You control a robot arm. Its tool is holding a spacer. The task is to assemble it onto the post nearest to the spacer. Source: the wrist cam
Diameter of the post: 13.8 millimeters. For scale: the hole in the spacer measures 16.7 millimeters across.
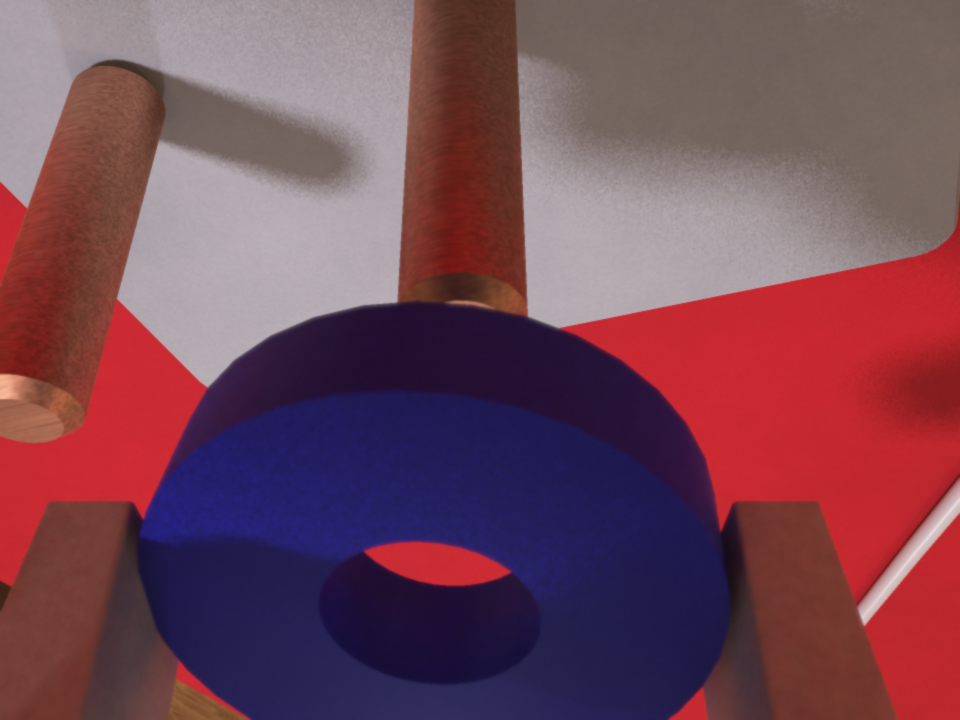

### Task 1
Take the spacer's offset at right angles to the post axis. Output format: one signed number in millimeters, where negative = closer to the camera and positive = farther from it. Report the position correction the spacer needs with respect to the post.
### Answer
7.6
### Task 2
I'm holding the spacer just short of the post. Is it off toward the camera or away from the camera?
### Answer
It's off toward the camera.
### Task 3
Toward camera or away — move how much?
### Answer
7.6 mm away from the camera.
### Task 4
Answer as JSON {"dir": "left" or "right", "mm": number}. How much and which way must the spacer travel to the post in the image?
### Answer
{"dir": "right", "mm": 1.5}
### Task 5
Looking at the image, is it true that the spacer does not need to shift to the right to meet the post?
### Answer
No
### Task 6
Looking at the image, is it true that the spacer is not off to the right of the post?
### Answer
Yes
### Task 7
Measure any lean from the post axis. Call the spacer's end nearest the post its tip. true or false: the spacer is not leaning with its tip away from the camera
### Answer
false
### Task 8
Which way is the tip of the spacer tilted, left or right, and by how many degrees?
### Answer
Right, 5 degrees
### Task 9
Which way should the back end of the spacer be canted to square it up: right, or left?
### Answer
It should be canted right.
